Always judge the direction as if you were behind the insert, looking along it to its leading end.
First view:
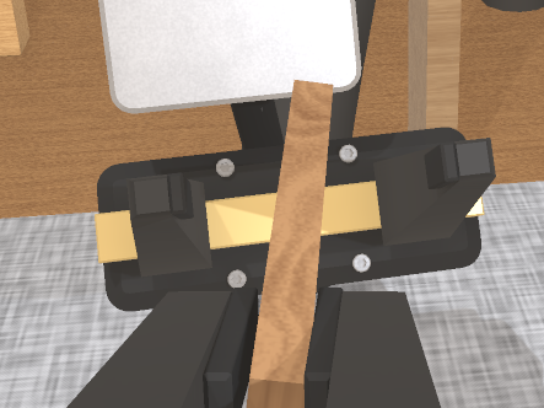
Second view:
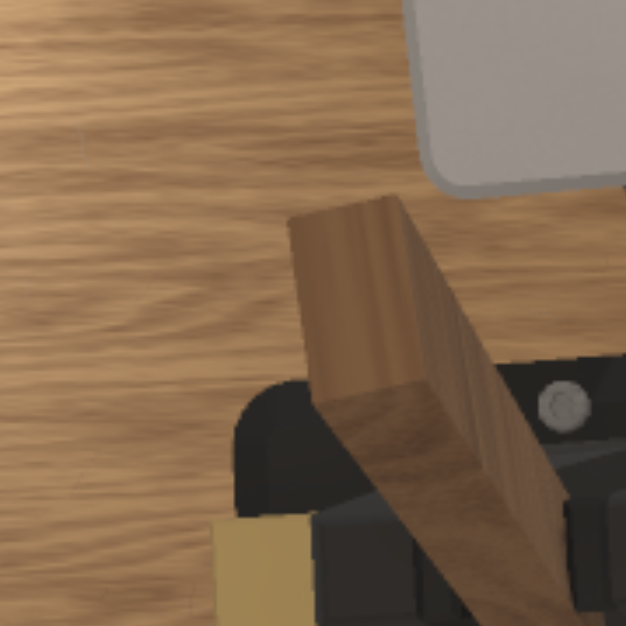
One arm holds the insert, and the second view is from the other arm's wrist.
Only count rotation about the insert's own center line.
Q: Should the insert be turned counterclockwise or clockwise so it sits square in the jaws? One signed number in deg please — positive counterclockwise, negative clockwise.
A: 9
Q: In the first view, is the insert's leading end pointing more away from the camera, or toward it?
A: away
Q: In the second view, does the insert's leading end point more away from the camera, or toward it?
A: toward
